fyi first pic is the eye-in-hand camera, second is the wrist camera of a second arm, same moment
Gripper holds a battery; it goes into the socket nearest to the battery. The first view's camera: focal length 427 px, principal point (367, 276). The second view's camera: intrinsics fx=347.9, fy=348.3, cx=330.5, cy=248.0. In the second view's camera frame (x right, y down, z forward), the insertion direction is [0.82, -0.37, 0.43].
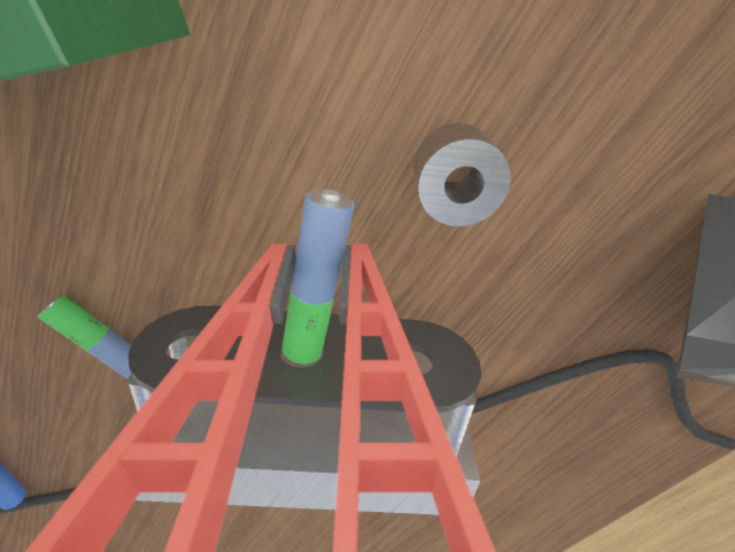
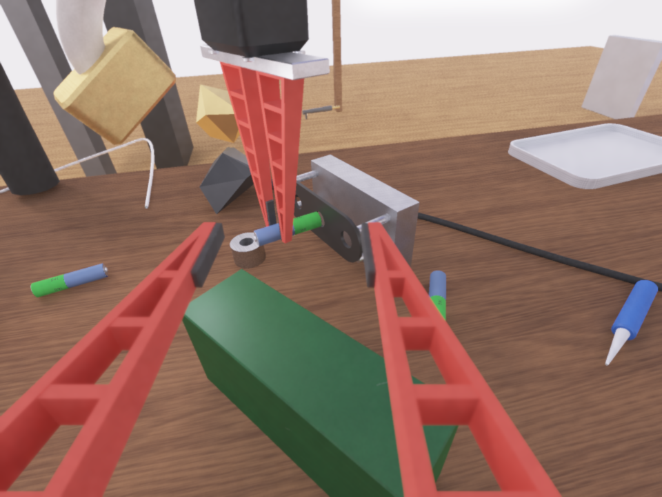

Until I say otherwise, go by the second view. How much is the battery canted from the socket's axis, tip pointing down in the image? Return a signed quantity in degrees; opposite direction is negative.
4

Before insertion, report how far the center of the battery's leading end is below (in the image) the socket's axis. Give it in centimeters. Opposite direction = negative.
-0.03

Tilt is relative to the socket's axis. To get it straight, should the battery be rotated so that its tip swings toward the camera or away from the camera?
Away from the camera

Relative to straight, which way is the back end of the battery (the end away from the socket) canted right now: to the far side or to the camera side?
Far side

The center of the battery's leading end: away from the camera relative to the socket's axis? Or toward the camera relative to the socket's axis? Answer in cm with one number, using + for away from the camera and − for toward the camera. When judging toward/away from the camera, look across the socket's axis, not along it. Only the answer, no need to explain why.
-0.02
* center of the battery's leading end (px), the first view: (302, 350)
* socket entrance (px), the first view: (302, 351)
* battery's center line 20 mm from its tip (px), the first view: (313, 289)
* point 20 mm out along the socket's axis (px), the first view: (302, 290)
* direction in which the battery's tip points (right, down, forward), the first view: [-0.22, 0.82, 0.53]
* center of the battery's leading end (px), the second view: (318, 219)
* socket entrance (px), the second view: (319, 219)
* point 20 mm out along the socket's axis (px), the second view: (294, 229)
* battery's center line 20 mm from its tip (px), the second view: (291, 227)
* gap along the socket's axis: 0.08 cm
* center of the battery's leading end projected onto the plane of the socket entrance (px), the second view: (319, 218)
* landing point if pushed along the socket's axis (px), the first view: (301, 352)
